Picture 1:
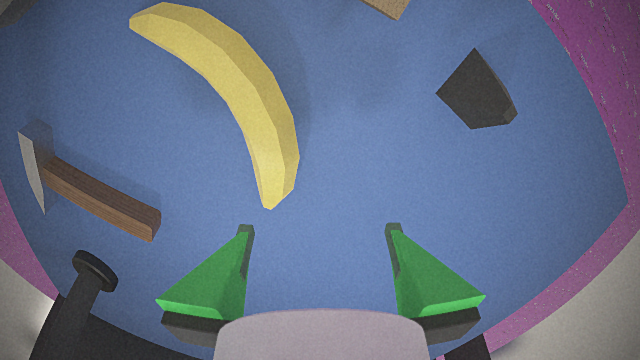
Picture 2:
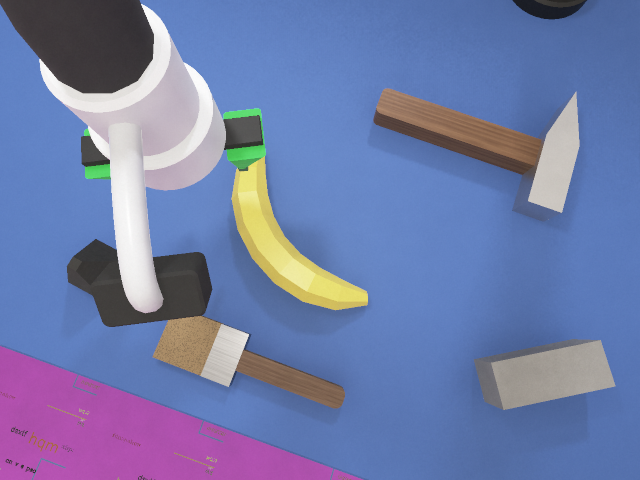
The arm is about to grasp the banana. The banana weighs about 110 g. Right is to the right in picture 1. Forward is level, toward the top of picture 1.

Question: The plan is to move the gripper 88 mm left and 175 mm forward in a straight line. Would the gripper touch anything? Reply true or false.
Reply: false
